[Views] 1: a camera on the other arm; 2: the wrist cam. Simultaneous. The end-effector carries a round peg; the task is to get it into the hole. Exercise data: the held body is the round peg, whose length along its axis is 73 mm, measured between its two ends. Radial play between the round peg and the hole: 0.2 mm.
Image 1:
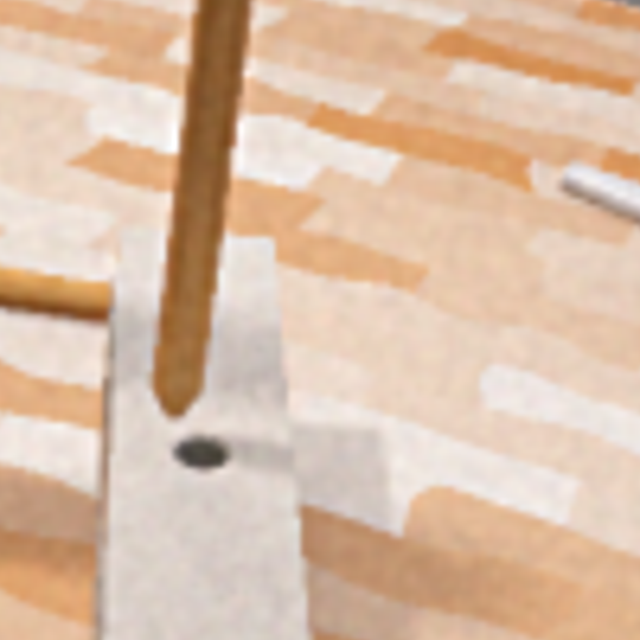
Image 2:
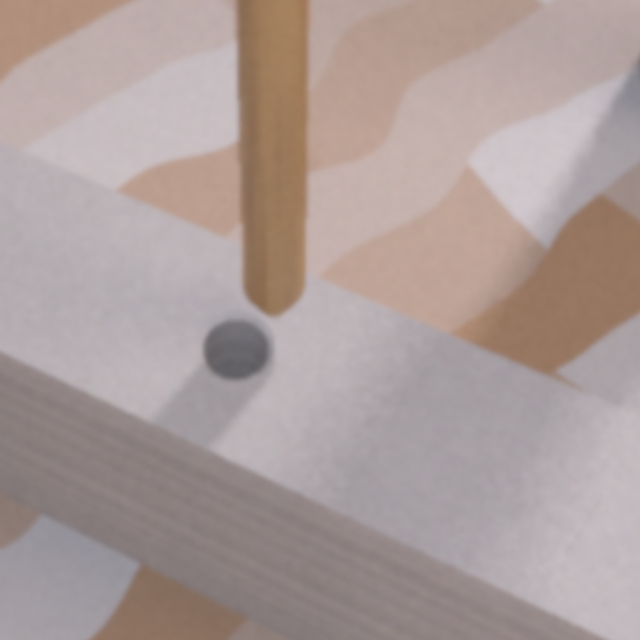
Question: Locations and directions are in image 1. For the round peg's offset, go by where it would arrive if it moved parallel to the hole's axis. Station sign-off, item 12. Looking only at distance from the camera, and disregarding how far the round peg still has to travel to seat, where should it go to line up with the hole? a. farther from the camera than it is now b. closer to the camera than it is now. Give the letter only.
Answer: b
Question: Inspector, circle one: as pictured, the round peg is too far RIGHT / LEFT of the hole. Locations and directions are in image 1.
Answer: Left
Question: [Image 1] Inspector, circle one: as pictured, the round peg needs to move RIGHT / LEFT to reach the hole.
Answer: Right
